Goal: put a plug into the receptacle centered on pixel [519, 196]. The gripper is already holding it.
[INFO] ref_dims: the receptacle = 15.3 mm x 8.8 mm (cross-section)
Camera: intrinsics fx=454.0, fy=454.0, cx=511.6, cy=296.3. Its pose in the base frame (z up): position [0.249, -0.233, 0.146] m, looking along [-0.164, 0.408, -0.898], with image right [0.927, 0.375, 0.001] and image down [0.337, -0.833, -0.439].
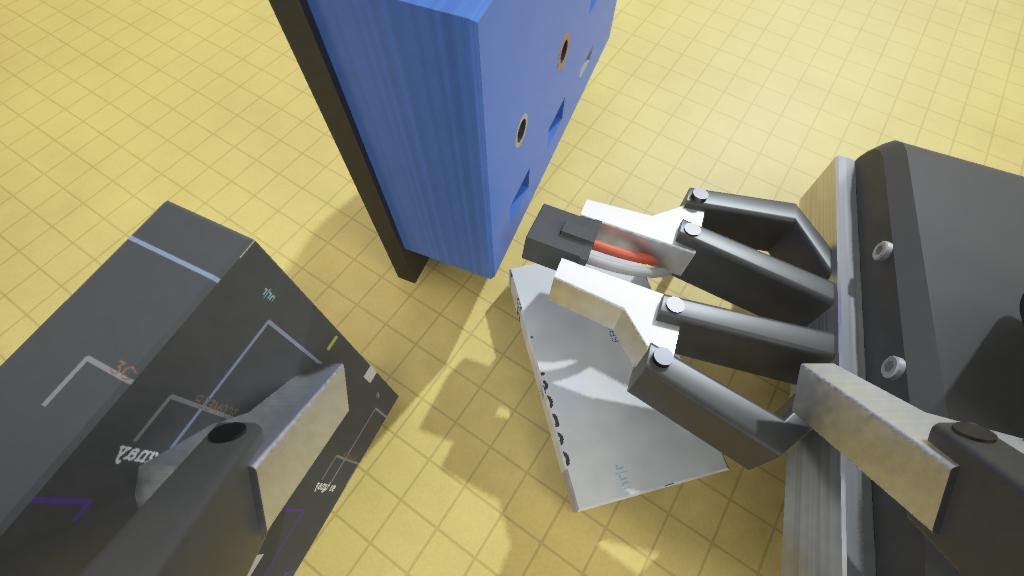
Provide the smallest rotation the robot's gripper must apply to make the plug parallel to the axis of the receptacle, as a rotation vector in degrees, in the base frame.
[0, -2, 0]
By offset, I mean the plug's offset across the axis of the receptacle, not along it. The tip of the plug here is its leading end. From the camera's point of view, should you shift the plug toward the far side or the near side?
The far side
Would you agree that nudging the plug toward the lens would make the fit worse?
Yes
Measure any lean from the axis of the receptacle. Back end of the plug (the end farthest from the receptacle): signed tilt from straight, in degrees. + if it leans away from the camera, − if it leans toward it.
2.0°
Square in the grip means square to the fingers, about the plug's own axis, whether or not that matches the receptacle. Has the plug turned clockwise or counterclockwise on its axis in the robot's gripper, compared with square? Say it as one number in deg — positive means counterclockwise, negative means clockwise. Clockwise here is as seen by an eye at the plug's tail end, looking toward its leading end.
-4.8
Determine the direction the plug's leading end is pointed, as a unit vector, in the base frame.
[-1.00, 0.00, 0.04]
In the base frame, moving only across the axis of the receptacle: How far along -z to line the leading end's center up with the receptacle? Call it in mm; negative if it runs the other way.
0.7
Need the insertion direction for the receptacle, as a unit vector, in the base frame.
[-1.00, 0.00, 0.00]
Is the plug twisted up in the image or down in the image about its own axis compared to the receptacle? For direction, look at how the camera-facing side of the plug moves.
Up
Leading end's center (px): (532, 230)
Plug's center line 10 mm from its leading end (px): (565, 242)
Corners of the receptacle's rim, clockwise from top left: (529, 167), (528, 187), (510, 224), (510, 206)
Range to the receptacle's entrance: 13.8 cm
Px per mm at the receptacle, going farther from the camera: 0.7
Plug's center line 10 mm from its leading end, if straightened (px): (565, 241)
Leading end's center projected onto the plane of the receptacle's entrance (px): (506, 221)
